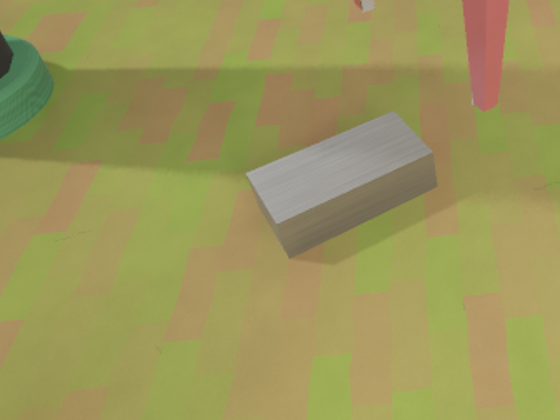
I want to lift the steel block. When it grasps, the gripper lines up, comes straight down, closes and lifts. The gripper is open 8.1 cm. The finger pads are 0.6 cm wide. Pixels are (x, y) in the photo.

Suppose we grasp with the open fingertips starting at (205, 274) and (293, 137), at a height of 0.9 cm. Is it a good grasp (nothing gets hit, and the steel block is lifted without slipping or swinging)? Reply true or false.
false
